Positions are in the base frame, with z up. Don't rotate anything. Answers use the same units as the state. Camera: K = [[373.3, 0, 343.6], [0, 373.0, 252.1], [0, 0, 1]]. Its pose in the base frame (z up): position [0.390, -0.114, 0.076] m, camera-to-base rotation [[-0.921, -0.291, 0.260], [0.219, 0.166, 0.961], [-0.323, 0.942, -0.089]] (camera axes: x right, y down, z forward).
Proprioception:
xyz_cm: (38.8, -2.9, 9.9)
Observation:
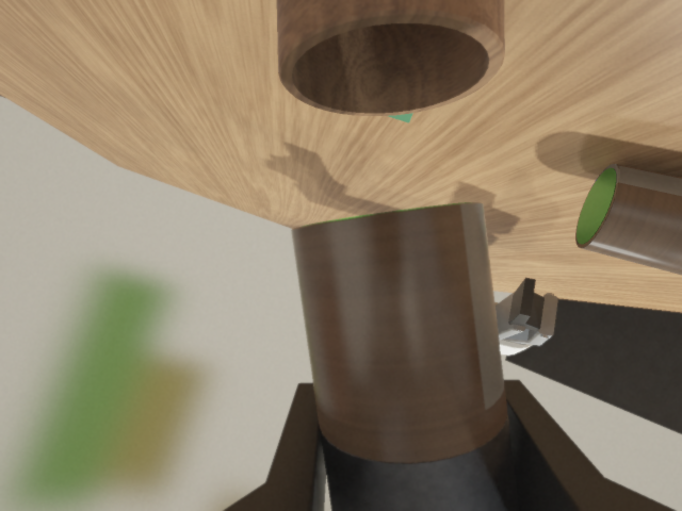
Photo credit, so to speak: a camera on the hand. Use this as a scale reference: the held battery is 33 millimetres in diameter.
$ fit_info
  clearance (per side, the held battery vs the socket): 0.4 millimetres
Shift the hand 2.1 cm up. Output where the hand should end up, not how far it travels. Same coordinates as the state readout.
(38.8, -2.9, 12.0)
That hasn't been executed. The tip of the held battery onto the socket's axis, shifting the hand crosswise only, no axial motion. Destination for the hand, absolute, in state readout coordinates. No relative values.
(38.7, -2.8, 9.9)
